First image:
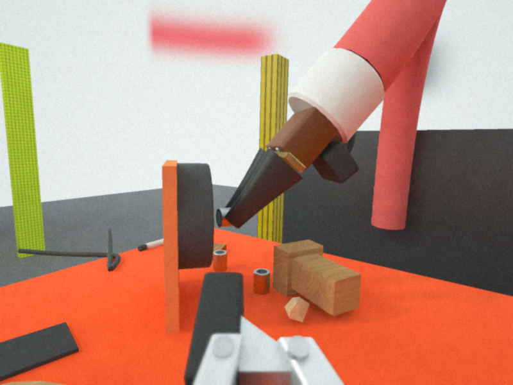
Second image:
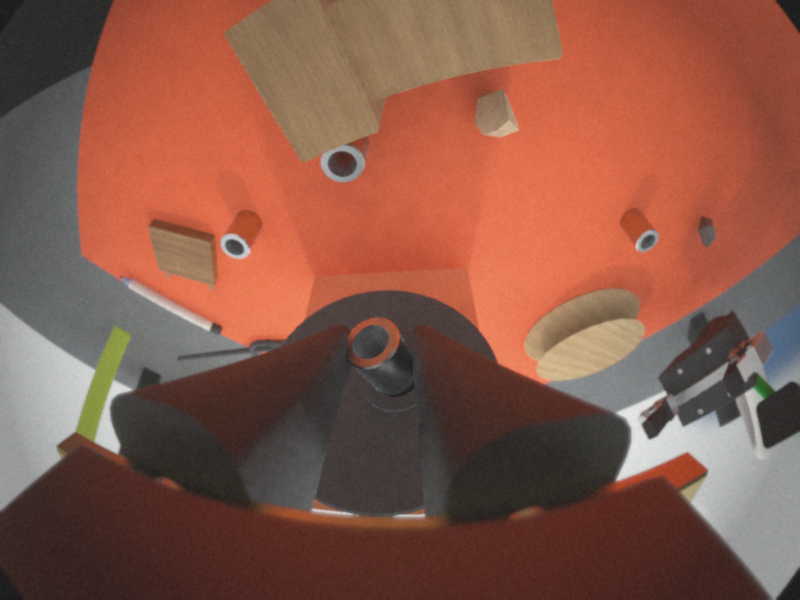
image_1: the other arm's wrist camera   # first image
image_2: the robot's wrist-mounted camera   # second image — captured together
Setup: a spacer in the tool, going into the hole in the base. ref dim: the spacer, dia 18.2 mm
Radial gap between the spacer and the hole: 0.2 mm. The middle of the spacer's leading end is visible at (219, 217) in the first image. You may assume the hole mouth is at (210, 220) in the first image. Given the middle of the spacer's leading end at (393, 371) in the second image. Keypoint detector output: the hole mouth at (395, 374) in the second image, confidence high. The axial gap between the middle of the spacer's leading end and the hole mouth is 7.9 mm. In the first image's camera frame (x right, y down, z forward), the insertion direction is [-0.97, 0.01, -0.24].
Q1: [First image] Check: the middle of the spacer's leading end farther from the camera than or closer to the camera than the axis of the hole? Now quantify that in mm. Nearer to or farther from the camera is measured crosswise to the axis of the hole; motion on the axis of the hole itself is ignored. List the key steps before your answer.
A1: The first image: leading end at (219, 217), hole at (210, 220)
The second image: leading end at (393, 371), hole at (395, 374)
Let g be the gap along the axis, d the offset away from the first image's camera, and s the offset downward in the first image
s ≈ -2.1 mm
In the first image it looks 7.9 mm out along the axis: 1.0 g - 0.09 d = 7.9
In the second image it looks -0.4 mm across the axis (right is positive): -0.9 d + 0.43 s = -0.4
Solving: g = 7.8 mm, d = -0.6 mm
Answer: 0.6 mm closer
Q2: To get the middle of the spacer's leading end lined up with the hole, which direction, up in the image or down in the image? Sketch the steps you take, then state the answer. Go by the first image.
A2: Leading end at (219, 217), hole at (210, 220)
Gap along the axis ≈ 7.9 mm
Pushed straight in, it lands at (210, 218)
Its miss has a component of 2.2 px up in the image
Scale that way ≈ 1.05 px/mm
Offset = 2.2 / 1.05 = 2.1 mm
Answer: Down
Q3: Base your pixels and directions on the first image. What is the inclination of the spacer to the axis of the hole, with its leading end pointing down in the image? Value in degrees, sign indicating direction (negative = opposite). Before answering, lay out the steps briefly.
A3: Leading end at (219, 217)
10 mm back along its center line: (228, 217)
If it were straight, that would be at (229, 217)
The difference has a component of 0.5 px up in the image
At about 1.03 px/mm, that's 0.5 / 1.03 = 0.5 mm
Its rear end leans asin(0.5 / 10) = 3° that way, so its leading end points down in the image
Answer: +3
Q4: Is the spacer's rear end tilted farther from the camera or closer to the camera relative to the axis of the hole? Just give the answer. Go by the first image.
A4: Farther
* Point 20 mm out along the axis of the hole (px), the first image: (231, 219)
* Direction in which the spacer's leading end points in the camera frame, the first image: [-0.89, 0.05, -0.45]
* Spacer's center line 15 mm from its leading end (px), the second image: (378, 352)
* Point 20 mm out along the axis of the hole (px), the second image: (389, 350)
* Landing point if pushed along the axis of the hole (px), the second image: (395, 379)
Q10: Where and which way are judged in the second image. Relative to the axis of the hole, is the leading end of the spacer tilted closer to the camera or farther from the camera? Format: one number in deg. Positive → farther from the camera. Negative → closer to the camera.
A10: -3
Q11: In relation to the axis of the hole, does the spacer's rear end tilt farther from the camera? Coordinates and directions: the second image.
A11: Yes
